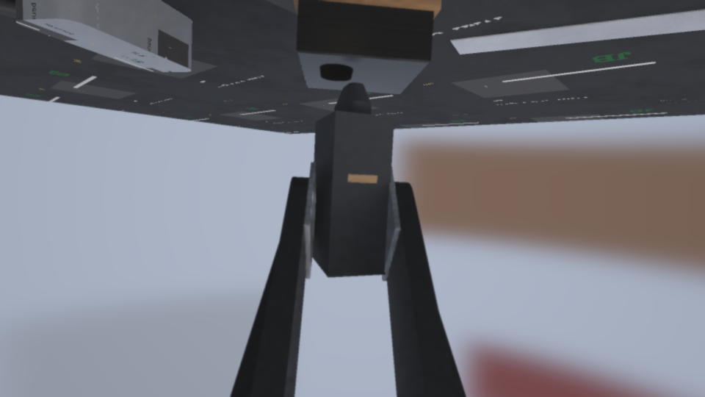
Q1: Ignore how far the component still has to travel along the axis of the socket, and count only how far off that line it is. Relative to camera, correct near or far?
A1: Far
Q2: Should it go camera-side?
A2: No.
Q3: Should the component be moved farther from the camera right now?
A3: Yes
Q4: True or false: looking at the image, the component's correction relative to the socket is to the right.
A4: False
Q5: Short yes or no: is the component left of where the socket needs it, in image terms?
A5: No
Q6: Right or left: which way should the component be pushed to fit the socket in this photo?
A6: It should be pushed to the left.
